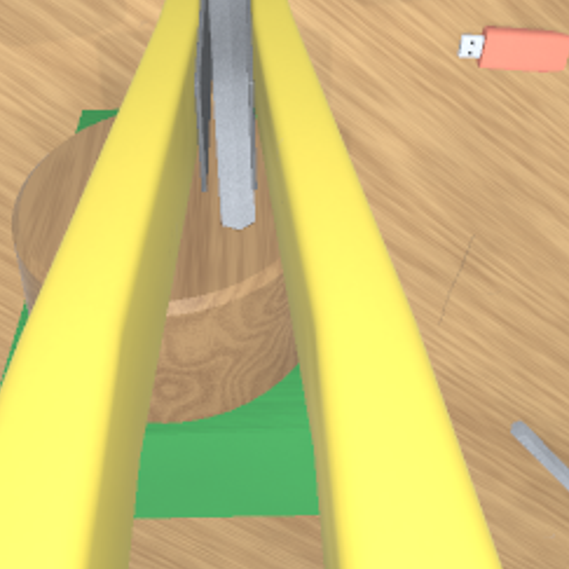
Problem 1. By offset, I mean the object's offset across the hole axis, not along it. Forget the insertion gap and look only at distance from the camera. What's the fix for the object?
Move it away from the camera.

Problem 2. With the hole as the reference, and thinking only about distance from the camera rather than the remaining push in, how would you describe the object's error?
Closer to the camera than the target

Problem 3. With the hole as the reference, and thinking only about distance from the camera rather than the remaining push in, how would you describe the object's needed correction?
Further from the camera
